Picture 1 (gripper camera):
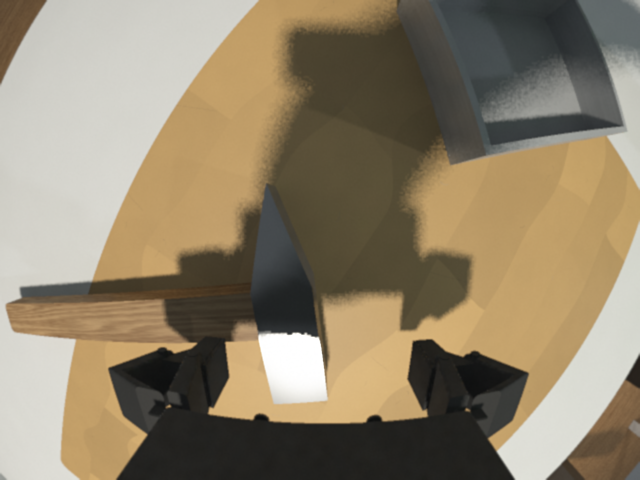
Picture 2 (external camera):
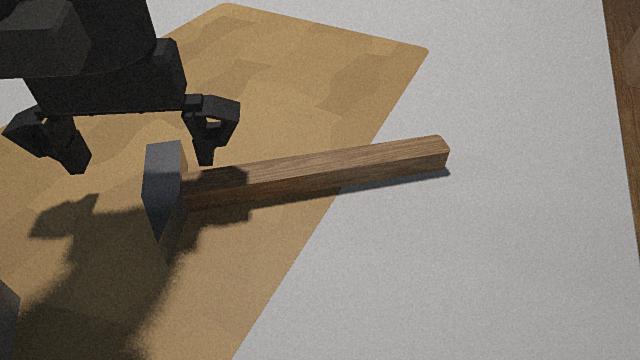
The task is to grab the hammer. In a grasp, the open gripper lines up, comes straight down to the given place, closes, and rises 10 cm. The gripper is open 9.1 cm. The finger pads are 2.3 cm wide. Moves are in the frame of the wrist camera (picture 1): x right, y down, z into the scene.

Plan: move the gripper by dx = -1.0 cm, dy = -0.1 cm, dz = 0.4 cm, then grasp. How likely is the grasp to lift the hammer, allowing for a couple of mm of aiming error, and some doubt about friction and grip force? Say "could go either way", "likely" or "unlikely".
could go either way
